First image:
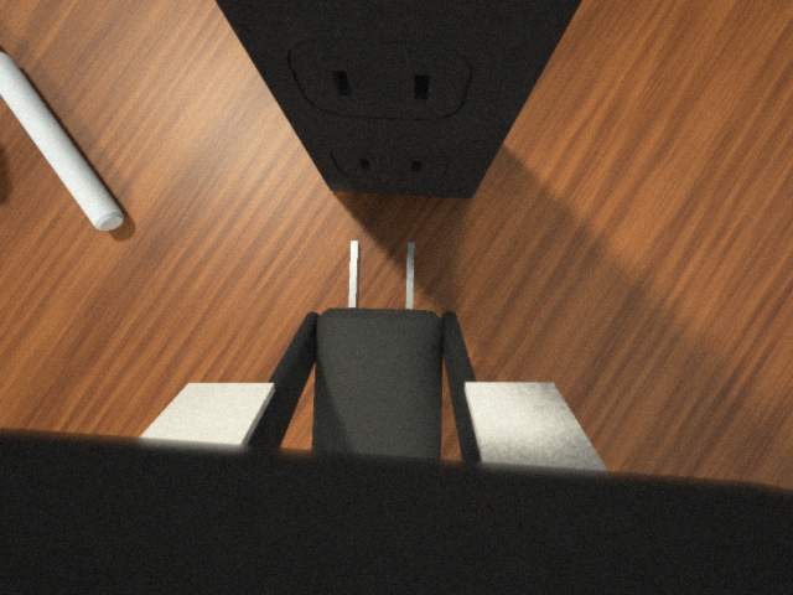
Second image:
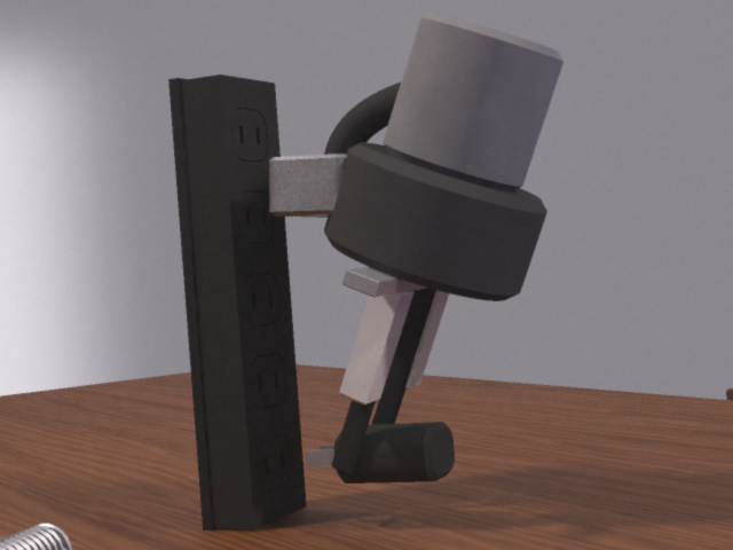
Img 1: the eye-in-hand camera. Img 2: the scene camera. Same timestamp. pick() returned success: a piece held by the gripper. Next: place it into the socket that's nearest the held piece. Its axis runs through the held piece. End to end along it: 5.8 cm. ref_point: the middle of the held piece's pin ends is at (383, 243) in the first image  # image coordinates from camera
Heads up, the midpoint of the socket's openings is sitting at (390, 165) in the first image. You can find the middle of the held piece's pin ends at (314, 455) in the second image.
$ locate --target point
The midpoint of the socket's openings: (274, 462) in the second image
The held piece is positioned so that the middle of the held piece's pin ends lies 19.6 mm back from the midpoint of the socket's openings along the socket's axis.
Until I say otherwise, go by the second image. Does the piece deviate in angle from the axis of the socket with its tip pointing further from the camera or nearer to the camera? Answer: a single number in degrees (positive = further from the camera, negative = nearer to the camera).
-2

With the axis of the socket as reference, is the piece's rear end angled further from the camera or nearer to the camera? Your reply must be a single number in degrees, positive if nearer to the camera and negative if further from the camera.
-2

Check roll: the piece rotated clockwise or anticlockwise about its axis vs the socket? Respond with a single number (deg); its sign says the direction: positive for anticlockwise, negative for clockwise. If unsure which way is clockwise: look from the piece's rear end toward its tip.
0

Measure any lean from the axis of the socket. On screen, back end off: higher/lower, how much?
Higher, 2°

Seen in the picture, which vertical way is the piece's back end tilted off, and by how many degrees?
Up, 2°

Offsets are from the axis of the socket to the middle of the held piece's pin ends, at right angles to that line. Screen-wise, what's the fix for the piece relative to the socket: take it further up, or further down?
Take it further down on the screen.

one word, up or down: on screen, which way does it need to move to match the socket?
down

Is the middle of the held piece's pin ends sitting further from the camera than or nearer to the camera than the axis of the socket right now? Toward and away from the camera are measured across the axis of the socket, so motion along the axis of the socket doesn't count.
Nearer
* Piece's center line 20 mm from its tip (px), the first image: (380, 329)
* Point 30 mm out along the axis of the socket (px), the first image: (382, 288)
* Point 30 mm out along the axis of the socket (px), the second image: (336, 463)
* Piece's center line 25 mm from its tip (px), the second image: (368, 453)
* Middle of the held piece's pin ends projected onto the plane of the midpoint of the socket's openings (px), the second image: (273, 454)
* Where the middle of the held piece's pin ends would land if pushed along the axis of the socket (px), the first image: (388, 160)

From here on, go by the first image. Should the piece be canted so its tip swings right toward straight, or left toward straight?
Right

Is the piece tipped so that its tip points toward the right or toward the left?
Its tip points toward the left.
